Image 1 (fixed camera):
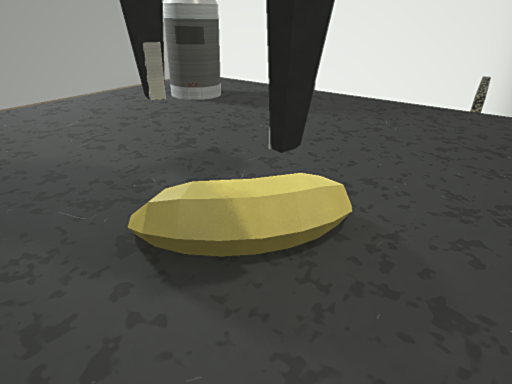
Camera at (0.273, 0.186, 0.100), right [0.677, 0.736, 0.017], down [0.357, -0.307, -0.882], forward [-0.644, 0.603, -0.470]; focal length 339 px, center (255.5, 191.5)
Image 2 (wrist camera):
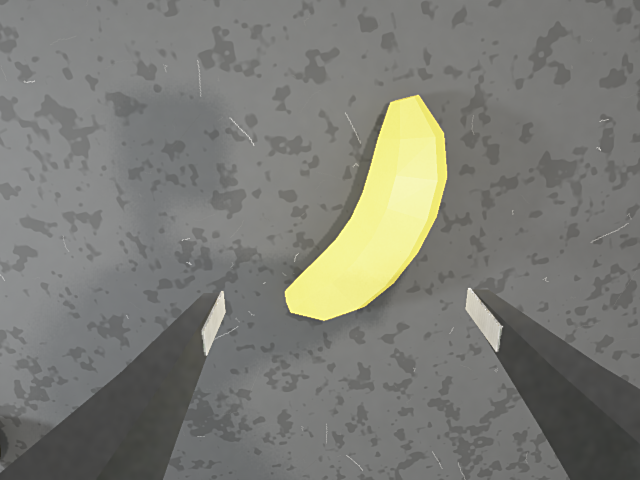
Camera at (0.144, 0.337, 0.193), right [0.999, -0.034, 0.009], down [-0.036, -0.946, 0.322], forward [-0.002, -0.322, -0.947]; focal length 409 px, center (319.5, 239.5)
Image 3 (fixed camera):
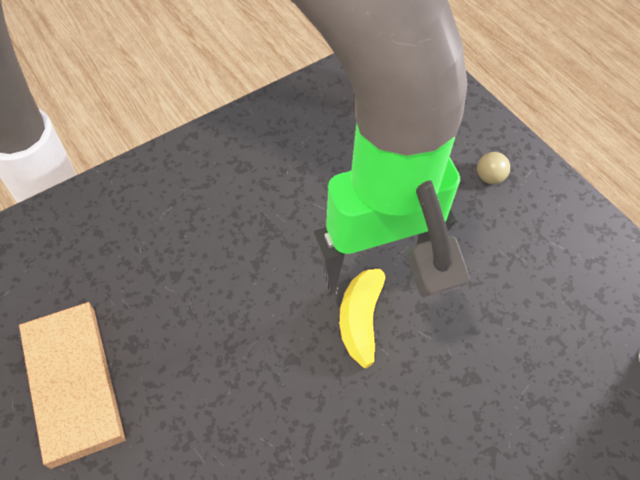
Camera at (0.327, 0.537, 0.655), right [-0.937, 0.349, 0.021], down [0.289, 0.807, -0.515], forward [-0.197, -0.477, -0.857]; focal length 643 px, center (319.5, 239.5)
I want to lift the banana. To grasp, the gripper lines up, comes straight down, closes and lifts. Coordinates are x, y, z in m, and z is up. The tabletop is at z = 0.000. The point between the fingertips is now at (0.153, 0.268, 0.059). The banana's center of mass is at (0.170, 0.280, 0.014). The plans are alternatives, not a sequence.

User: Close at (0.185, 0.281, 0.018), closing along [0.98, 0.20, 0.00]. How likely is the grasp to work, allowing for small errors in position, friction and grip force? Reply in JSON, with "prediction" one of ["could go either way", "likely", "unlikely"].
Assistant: {"prediction": "unlikely"}

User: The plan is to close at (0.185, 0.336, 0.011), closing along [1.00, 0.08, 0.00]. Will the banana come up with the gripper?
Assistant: No

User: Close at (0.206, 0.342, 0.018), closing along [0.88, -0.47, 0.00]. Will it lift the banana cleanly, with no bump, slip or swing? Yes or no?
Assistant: No

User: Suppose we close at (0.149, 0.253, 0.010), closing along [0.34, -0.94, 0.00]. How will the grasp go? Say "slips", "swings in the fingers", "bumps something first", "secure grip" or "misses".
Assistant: secure grip

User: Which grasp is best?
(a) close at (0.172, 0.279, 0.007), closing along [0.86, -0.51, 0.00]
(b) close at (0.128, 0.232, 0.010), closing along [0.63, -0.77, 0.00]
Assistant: (a)

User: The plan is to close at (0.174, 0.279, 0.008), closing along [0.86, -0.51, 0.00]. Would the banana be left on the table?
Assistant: No.

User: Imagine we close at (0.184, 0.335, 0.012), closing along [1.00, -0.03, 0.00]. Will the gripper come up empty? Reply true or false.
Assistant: true

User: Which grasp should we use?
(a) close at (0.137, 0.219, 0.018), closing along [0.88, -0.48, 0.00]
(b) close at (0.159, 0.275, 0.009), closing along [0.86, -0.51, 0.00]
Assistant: (b)

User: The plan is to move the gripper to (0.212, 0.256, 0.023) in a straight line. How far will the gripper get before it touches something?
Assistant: About 0.057 m
